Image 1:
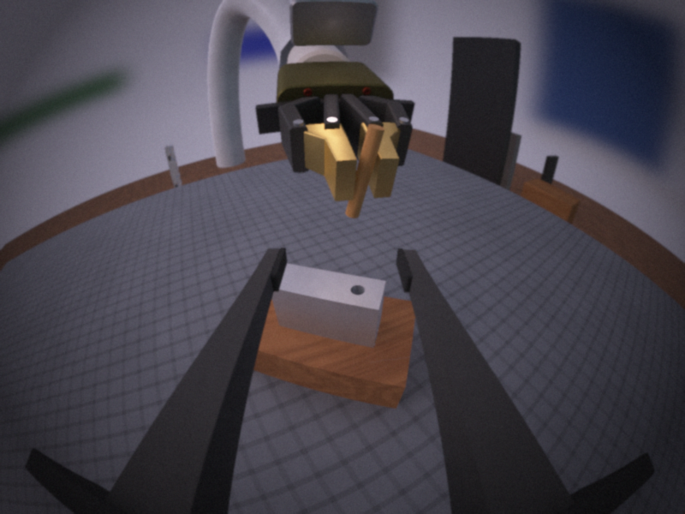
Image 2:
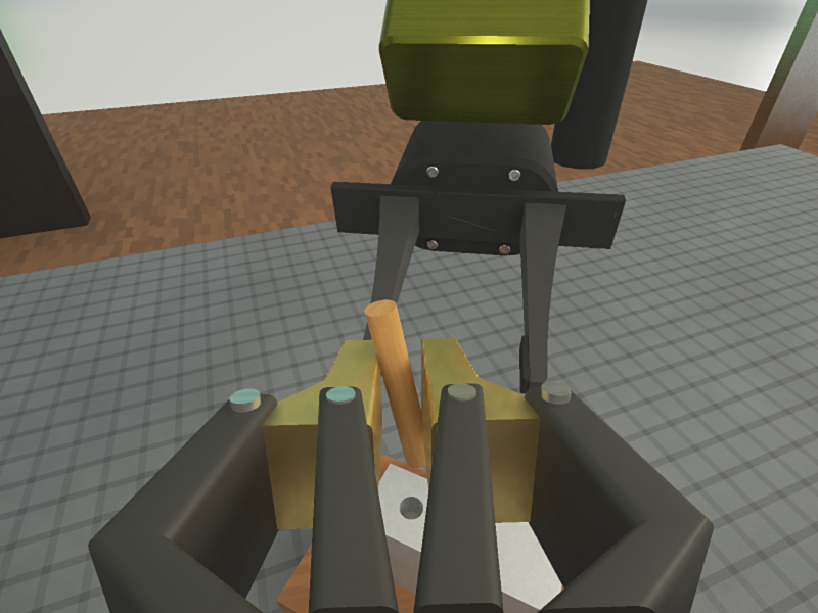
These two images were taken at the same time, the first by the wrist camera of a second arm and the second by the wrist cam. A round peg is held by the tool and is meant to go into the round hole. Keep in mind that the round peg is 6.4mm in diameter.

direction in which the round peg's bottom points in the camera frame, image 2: [0.19, 0.86, 0.47]
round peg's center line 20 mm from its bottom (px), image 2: [402, 393]
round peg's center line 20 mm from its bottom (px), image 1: [363, 175]
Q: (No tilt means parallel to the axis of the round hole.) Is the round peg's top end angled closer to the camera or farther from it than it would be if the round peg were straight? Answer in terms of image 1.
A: It's angled closer to the camera.
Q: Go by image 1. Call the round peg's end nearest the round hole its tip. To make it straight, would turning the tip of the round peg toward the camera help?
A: Yes
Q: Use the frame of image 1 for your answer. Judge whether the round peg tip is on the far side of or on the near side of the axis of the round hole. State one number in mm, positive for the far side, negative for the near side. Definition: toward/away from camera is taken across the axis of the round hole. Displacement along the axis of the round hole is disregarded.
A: 7.9
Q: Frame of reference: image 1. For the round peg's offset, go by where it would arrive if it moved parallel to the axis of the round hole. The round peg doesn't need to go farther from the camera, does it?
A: No, it doesn't.
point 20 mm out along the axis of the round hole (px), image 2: [411, 471]
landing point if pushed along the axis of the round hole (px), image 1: [351, 279]
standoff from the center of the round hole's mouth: 39.4 mm
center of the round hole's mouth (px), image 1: [357, 289]
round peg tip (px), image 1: [352, 214]
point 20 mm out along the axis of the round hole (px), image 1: [359, 258]
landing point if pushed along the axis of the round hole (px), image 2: [417, 535]
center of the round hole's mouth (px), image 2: [411, 507]
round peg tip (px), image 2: [418, 457]
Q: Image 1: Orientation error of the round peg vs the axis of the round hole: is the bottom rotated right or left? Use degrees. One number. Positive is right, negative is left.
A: -13
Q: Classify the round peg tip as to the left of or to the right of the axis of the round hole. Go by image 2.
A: right
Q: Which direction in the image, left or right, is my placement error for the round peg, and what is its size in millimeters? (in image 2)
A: Right, 1.9 mm
